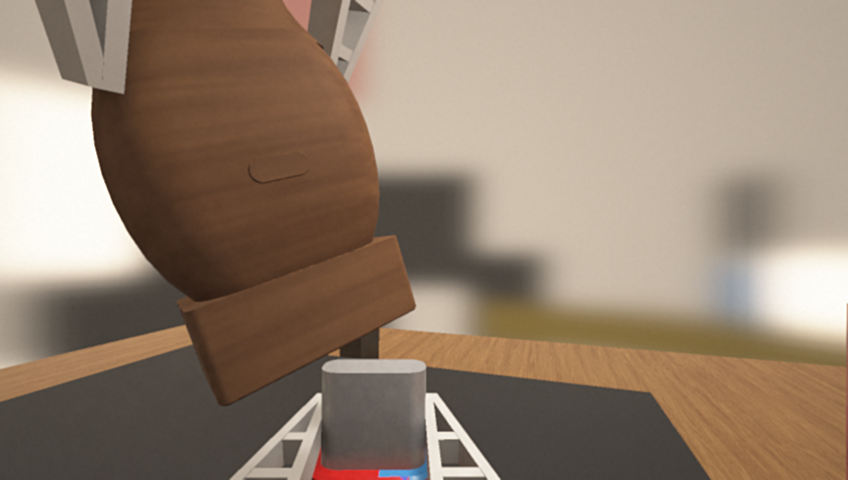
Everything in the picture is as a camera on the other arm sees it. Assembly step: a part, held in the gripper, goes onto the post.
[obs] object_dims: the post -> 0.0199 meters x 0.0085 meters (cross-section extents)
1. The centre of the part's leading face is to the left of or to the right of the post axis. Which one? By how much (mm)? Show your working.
Leading end at [314, 340], post at [374, 365]
Gap along the axis ≈ 9.9 mm
Pushed straight on, it lands at [313, 411]
Its miss has a component of 59.4 px to the left
Scale that way ≈ 6.08 px/mm
Offset = 59.4 / 6.08 = 9.8 mm
So: 9.8 mm left
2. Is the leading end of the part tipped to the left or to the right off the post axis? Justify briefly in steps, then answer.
Leading end at [314, 340]
30 mm back along its center line: [243, 128]
If it were straight, that would be at [316, 127]
The difference has a component of 69.1 px to the left
At about 7.69 px/mm, that's 69.1 / 7.69 = 9.0 mm
Its tail end leans asin(9.0 / 30) = 17° that way, so its leading end points to the right
So: Right
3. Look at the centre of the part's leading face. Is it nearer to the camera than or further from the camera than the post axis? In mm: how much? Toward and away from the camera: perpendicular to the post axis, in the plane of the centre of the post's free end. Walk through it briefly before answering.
Leading end at [314, 340], post at [374, 365]
Gap along the axis ≈ 9.9 mm
Pushed straight on, it lands at [313, 411]
Its miss has a component of 41.8 px nearer to the camera
Scale that way ≈ 2.12 px/mm
Offset = 41.8 / 2.12 = 19.7 mm
So: 19.7 mm nearer
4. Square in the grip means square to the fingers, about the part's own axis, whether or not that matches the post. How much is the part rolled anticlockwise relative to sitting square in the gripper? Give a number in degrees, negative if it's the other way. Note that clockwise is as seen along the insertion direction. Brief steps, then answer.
Across its leading end, its midline runs from [211, 390] to [391, 303]
Square in the fingers, that would run from [238, 398] to [361, 303]
So it's rolled about 31° clockwise
So: -31
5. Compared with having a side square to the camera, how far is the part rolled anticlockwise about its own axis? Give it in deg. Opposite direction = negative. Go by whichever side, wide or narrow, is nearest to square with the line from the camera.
15
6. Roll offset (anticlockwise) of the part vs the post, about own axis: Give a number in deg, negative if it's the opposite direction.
34
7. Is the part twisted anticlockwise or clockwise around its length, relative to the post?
Anticlockwise
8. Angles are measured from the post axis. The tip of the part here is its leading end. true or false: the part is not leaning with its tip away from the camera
false
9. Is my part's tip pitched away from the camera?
Yes.
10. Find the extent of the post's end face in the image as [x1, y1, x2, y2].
[322, 359, 425, 372]
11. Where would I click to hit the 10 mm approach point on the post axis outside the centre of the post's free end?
[375, 314]
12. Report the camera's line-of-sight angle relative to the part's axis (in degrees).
73
